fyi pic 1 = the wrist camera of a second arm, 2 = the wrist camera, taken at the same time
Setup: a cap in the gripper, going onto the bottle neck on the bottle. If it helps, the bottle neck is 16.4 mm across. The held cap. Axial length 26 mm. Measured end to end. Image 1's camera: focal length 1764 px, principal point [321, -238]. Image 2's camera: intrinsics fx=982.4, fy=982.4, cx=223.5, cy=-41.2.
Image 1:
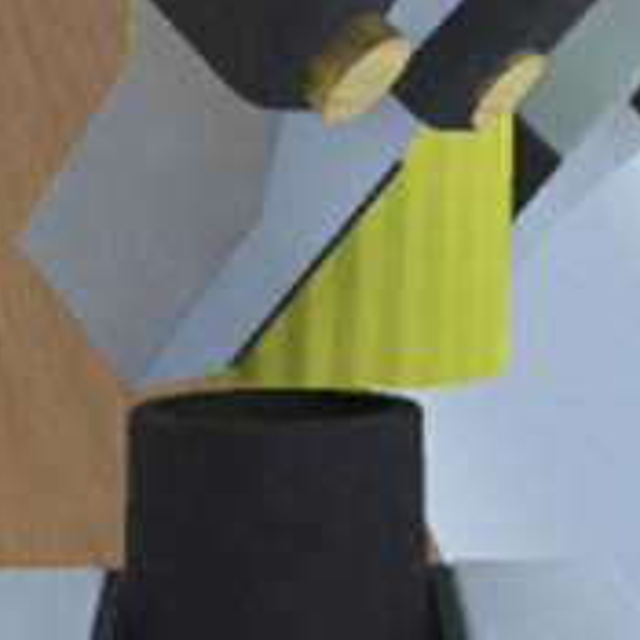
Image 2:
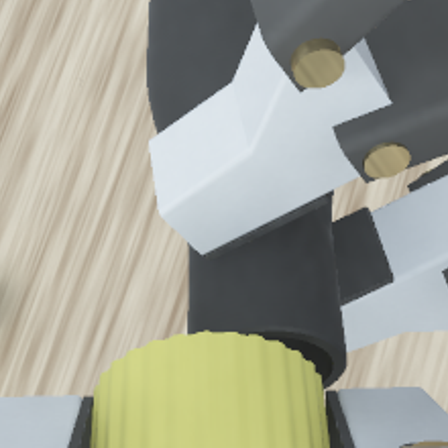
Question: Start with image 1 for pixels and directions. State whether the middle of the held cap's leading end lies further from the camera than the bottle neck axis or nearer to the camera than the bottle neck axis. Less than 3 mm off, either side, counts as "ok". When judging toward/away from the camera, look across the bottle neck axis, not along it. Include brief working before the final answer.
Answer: Image 1: leading end at [307, 353], bottle neck at [275, 404]
Image 2: leading end at [208, 396], bottle neck at [267, 369]
Let g be the gap along the axis, d the offset away from image 1's camera, and s the offset to the right in image 1
s ≈ 1.9 mm
In image 1 it looks 2.8 mm out along the axis: 0.99 g + 0.13 d = 2.8
In image 2 it looks -6.2 mm across the axis (right is positive): -0.91 d - 0.42 s = -6.2
Solving: g = 2.0 mm, d = 5.9 mm
So: Further
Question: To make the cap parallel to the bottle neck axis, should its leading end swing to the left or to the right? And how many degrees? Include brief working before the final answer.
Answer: Leading end at [307, 353]
10 mm back along its center line: [315, 179]
If it were straight, that would be at [305, 178]
The difference has a component of 9.8 px to the right
At about 16.71 px/mm, that's 9.8 / 16.71 = 0.6 mm
Its rear end leans asin(0.6 / 10) = 3° that way, so its leading end points to the left
So: Right, 3°
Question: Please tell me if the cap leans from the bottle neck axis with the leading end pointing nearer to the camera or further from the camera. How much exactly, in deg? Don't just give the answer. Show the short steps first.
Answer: If it were straight, the cap would be seen about 84° from end-on
It's seen about 81° from end-on
Its rear end leans 84 - 81 = 3° nearer to the camera, so its leading end points further from the camera
So: Further, 3°
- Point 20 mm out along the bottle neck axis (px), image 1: [273, 38]
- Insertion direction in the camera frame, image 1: [0.01, 0.98, -0.22]
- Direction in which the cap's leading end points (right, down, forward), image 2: [-0.04, -0.60, 0.80]
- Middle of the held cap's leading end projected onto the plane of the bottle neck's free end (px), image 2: [208, 376]
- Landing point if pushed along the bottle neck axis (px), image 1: [308, 390]
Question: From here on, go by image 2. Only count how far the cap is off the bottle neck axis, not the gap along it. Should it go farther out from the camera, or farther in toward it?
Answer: Farther in toward the camera, 1.0 mm.
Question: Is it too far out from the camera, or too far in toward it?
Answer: Too far out from the camera, 1.0 mm.
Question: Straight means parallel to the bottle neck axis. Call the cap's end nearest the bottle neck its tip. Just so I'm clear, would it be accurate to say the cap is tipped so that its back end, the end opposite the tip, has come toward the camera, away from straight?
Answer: Yes
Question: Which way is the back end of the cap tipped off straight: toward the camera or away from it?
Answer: The back end is tipped toward the camera.
